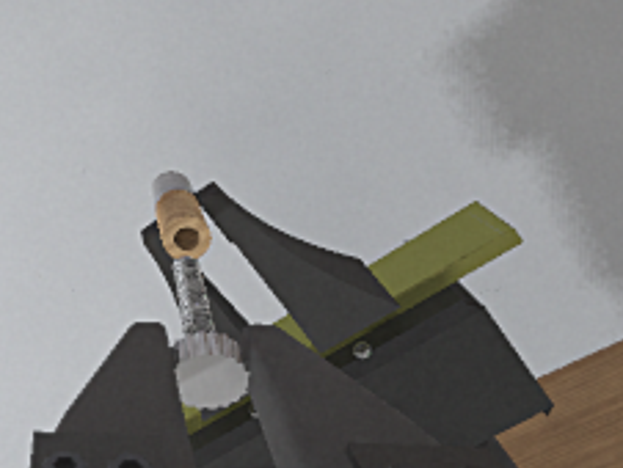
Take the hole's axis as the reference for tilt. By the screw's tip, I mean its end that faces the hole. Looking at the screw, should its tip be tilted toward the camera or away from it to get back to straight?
away
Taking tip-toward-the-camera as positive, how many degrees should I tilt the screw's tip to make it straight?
-12 degrees
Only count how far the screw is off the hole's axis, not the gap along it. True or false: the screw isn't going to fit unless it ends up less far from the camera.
False
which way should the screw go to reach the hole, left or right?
right
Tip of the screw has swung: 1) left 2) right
2
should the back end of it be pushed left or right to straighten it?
right
